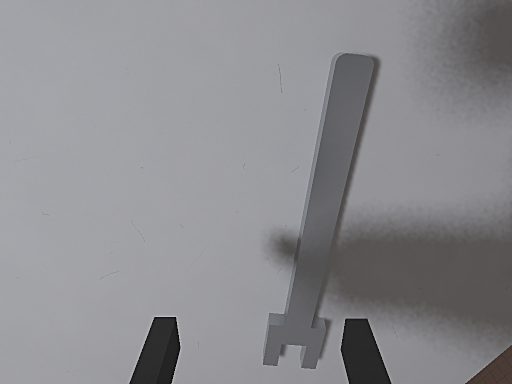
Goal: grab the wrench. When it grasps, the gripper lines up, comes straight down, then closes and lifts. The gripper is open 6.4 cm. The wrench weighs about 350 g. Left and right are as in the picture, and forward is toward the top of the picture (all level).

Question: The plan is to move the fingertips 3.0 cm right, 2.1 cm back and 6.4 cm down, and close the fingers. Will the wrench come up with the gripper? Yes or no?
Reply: No

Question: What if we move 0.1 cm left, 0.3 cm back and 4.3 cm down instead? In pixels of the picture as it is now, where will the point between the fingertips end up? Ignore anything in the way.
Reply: [259, 268]

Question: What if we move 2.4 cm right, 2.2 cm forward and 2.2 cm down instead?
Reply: [317, 252]

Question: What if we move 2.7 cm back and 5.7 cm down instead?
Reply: [260, 286]
